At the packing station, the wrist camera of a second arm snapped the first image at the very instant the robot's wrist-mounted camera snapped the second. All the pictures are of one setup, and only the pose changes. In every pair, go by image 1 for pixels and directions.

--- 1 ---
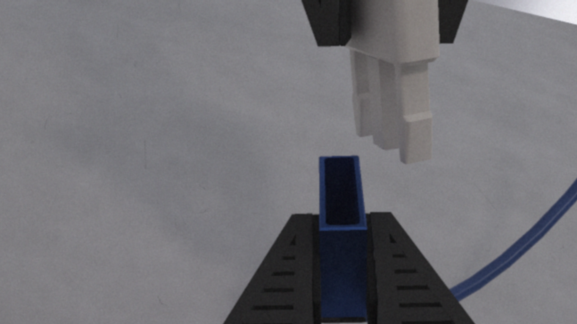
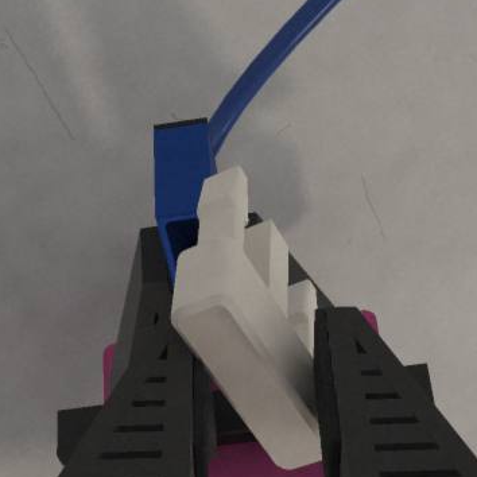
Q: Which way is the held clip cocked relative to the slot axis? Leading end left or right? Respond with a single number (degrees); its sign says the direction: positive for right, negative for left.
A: 4.9
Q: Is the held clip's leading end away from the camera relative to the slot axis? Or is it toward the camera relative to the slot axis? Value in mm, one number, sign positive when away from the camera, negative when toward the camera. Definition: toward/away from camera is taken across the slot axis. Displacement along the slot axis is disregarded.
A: 14
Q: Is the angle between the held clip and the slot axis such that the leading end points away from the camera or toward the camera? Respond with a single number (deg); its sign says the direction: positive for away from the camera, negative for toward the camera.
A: -7.2
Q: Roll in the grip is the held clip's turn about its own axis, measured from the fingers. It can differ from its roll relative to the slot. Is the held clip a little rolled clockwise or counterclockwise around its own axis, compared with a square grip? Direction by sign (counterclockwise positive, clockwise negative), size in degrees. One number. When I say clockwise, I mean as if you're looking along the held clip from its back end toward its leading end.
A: 26.4
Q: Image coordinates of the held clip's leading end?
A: [391, 145]

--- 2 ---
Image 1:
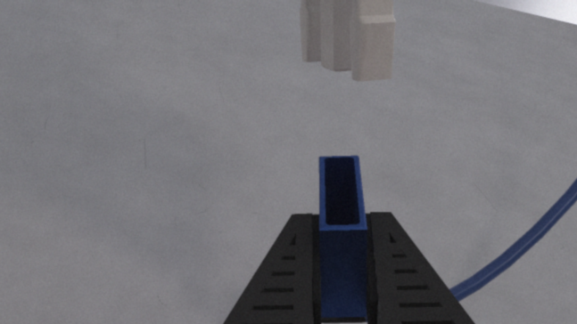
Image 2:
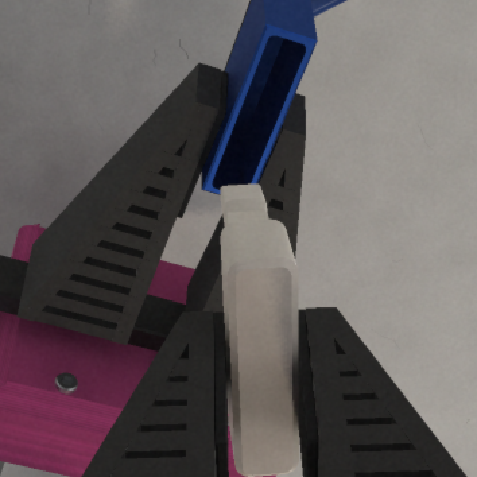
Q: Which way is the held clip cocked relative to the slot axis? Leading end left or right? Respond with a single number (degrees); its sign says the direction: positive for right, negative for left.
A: -0.2
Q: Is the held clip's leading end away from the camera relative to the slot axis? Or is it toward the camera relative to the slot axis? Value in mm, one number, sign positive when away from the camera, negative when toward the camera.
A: -11
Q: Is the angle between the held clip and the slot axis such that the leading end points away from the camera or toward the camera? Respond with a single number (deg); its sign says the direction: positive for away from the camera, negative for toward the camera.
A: -10.0
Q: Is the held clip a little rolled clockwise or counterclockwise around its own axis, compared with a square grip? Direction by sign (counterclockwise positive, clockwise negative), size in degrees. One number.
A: 0.3
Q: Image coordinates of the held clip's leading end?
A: [343, 68]

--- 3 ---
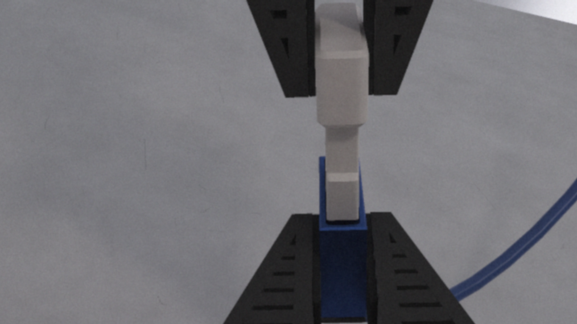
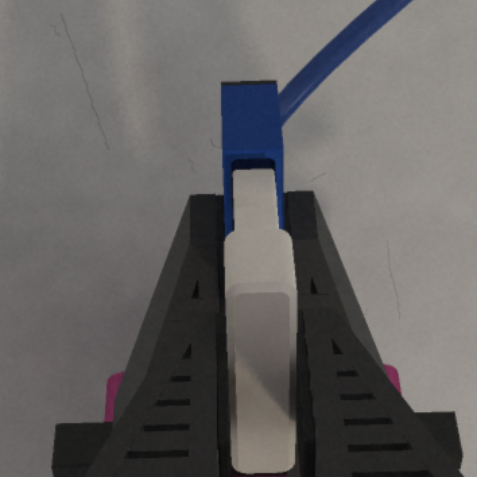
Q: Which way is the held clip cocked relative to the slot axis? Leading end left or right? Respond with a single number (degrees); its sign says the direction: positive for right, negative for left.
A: 0.0
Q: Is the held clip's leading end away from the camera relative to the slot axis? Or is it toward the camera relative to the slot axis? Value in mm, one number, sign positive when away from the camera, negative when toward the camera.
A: 0
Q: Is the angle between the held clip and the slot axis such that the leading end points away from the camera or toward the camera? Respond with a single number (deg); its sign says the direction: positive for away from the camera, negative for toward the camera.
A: 0.0
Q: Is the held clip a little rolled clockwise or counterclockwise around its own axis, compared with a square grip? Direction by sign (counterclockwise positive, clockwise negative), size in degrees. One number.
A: 0.0
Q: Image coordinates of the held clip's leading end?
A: [340, 187]

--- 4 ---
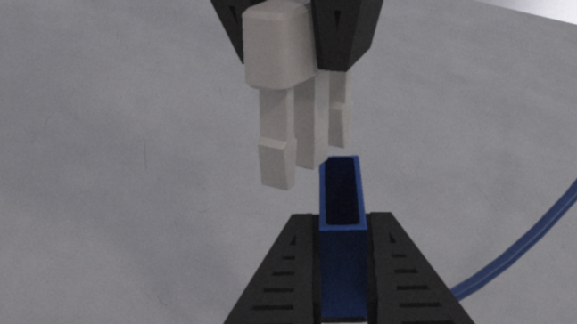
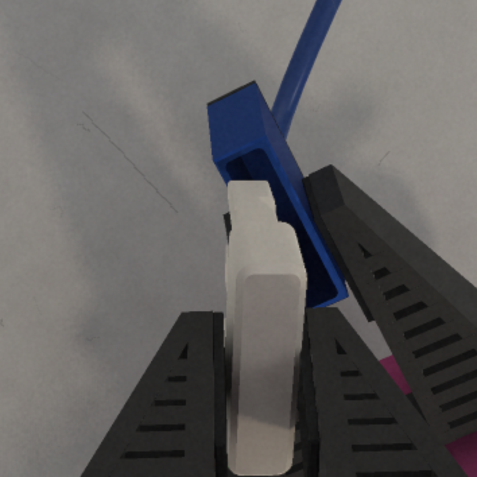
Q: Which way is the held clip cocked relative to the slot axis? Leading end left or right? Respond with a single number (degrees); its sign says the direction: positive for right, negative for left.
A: -1.9
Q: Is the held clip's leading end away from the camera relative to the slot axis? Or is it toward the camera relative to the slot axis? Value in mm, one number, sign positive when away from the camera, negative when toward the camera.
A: 1
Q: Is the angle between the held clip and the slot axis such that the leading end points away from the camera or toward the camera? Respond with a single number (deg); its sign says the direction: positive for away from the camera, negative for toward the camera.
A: -1.6
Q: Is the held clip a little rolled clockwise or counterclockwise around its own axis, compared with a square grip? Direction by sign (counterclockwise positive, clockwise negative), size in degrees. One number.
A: -3.6
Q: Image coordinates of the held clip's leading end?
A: [307, 162]
